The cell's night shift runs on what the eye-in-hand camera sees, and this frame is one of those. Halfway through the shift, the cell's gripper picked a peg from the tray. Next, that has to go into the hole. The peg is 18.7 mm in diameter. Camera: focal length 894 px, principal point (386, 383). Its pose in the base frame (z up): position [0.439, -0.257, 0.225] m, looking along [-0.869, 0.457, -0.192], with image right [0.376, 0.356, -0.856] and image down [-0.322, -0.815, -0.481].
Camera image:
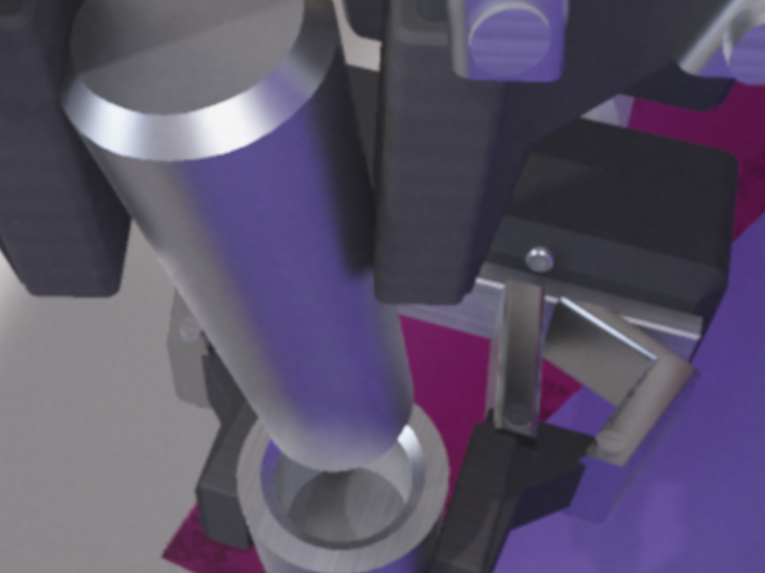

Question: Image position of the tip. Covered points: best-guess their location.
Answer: (340, 404)
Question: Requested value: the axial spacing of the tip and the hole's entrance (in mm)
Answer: 14.0 mm
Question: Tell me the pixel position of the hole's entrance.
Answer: (342, 471)
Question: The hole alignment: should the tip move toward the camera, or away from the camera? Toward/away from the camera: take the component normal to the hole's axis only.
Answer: toward
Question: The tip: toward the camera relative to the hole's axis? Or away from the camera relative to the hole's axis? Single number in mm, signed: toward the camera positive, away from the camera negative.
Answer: -2.8
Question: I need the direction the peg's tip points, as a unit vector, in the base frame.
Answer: [-0.88, 0.12, -0.47]
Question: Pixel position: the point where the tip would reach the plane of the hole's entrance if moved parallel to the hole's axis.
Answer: (344, 452)
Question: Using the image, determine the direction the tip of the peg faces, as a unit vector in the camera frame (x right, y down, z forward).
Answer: [0.11, 0.41, 0.90]
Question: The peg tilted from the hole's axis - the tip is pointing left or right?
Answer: right
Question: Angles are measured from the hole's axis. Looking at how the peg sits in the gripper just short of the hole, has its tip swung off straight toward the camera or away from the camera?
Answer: Its tip has swung 4° away from the camera.
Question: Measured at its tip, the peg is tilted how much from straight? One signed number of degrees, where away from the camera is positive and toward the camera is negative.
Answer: +4°
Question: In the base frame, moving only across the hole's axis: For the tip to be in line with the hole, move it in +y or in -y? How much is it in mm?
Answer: -y, 2.7 mm
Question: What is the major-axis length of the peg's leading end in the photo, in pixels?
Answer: 120 px
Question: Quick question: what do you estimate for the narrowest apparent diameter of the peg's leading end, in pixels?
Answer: 108 px
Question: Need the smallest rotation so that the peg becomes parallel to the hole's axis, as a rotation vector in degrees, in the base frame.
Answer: [-3, 4, 6]
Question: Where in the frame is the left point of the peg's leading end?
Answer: (281, 413)
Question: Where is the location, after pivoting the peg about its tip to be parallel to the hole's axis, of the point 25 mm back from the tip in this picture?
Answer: (329, 288)
